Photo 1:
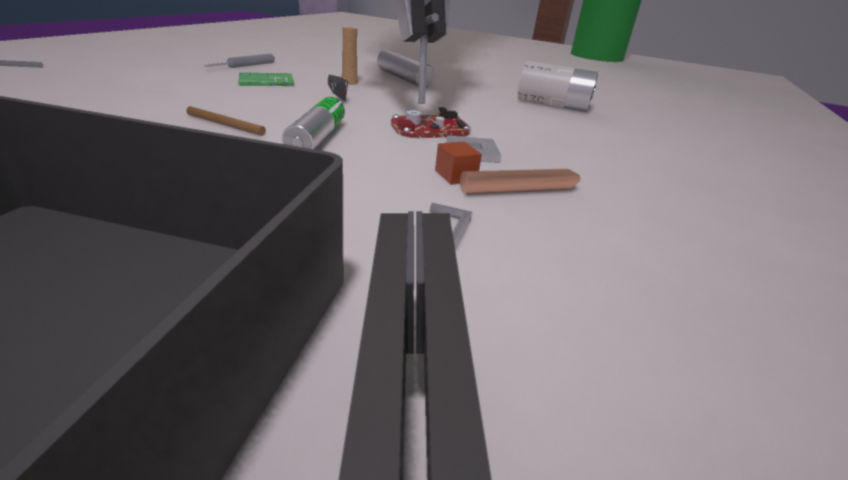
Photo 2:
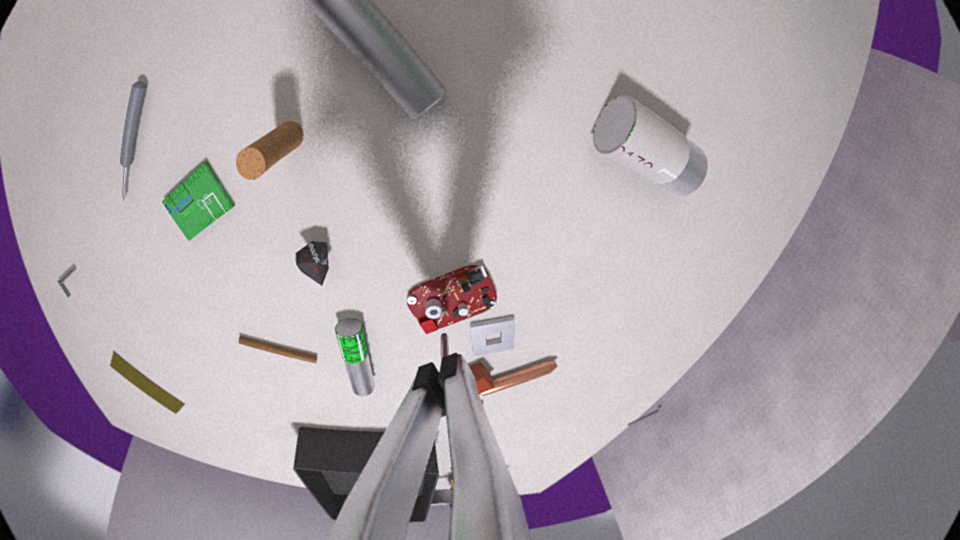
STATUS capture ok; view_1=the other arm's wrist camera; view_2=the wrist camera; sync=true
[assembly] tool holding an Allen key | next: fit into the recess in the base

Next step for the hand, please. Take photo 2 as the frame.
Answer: Tilt the Allen key's back end 3° right and 16° farther from the camera, pivoting on its leading end. Twist it 3° clockwise, as seen from its back end. Shift the Allen key 0.005 m left and 0.011 m closer to the camera. Then slide it straight in.
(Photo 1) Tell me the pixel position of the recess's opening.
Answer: (414, 112)
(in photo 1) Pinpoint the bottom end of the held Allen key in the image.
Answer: (421, 104)
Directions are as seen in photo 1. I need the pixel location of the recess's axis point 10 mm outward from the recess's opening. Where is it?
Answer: (415, 97)
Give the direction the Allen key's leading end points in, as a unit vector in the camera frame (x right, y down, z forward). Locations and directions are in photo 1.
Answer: [-0.03, 0.96, 0.28]
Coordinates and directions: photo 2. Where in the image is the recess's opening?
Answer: (433, 312)
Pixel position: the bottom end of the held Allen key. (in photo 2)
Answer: (444, 335)
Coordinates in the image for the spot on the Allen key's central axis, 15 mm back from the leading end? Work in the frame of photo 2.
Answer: (444, 349)
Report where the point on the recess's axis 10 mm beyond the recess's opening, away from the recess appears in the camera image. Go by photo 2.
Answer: (435, 323)
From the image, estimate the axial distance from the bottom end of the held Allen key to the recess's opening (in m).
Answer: 0.009
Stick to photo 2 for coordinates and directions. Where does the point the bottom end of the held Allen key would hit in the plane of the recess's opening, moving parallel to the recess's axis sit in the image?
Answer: (442, 324)
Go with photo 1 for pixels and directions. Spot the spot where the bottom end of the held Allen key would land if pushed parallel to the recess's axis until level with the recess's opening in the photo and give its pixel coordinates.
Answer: (420, 118)
